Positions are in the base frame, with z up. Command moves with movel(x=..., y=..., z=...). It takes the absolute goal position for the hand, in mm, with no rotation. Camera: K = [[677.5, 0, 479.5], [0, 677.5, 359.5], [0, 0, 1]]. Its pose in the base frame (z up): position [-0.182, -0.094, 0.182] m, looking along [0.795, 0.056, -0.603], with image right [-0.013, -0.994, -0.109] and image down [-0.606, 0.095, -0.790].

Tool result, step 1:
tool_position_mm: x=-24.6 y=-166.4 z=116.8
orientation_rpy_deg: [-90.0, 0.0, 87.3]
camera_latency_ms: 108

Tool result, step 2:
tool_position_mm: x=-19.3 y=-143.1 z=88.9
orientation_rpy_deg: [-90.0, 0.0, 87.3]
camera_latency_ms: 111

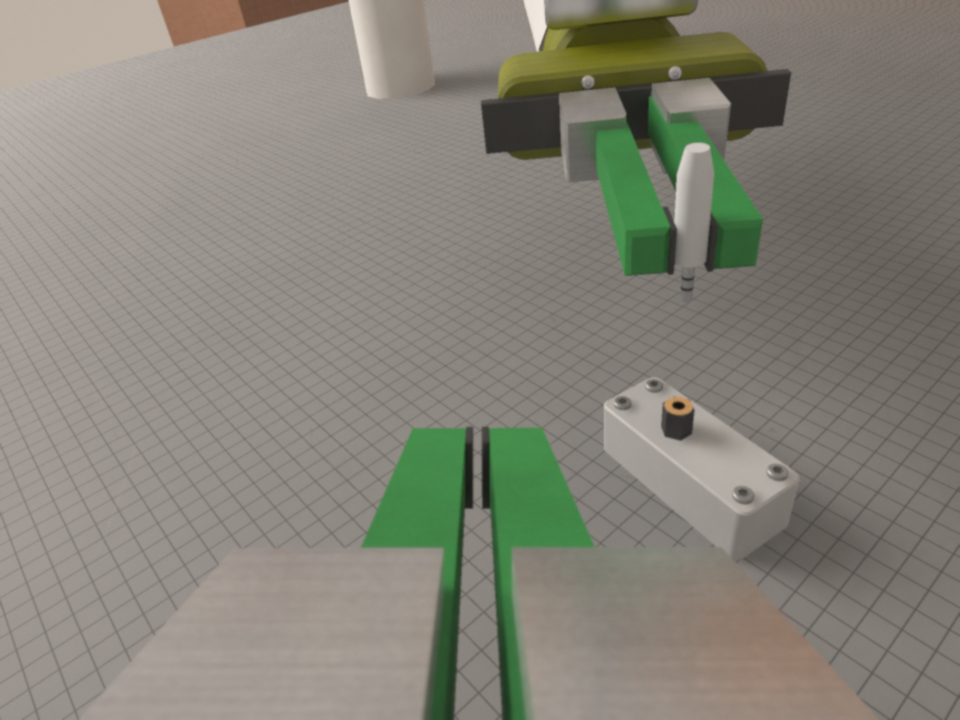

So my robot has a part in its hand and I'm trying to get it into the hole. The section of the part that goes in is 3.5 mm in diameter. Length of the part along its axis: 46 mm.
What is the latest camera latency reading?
111 ms
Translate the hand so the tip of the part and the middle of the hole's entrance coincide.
movel(x=-22.3, y=-142.8, z=50.7)
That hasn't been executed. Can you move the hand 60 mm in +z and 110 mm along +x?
movel(x=90.7, y=-143.1, z=148.9)
